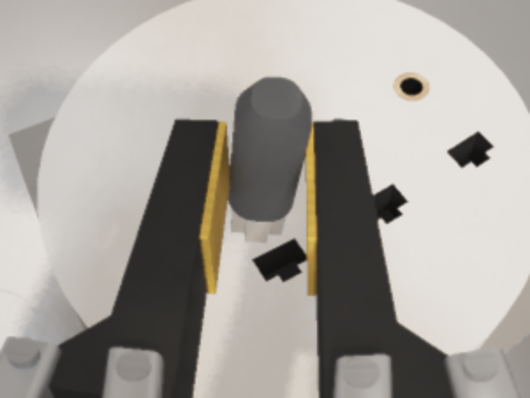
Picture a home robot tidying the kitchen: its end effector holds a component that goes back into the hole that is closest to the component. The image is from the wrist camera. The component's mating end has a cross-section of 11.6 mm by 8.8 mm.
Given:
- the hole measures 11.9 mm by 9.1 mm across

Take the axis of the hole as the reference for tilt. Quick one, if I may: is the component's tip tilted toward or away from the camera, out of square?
Away
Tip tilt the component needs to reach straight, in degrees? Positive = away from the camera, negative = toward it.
-2°
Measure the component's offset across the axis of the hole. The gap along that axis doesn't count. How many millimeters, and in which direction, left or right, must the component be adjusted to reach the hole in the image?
5 mm, right
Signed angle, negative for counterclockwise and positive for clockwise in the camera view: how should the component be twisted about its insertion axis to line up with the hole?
-31°
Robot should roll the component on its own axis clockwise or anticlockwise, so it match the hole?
anticlockwise
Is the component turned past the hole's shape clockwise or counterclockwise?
clockwise
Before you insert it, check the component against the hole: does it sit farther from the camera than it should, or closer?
Farther
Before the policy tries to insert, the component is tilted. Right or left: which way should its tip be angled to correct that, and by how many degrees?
Right, 7 degrees
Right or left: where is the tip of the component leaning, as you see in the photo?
left
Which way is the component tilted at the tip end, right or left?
Left
